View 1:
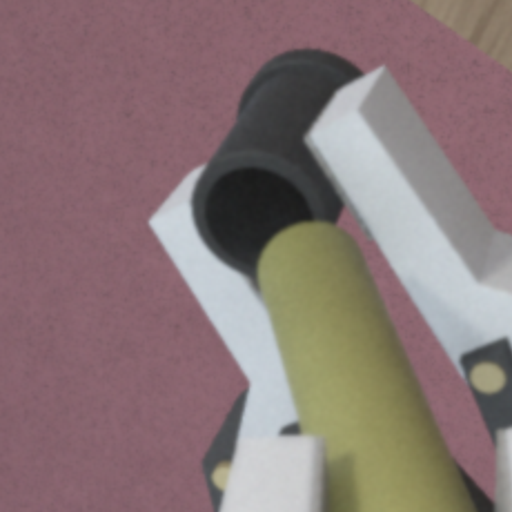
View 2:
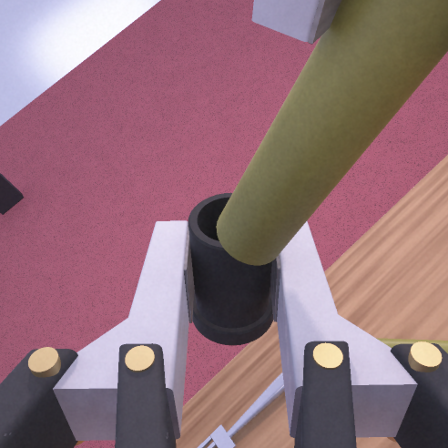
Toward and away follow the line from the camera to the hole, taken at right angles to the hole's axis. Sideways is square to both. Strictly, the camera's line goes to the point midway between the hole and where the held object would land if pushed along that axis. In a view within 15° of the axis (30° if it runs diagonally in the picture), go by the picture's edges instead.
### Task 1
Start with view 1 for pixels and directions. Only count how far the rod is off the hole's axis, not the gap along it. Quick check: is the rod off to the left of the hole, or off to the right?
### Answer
It's off to the right.
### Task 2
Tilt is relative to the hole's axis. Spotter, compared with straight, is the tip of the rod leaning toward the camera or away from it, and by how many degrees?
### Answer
Away from the camera, 11.2°
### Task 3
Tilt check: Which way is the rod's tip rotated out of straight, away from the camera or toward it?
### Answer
The tip is rotated 11.2° away from the camera.
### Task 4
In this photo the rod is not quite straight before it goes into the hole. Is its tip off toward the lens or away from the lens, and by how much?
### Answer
Away from the lens, 11.2°
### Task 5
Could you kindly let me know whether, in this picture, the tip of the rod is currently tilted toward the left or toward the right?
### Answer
The tip is tilted toward the left.
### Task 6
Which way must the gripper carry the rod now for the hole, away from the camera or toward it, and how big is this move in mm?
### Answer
Toward the camera, 1.2 mm.
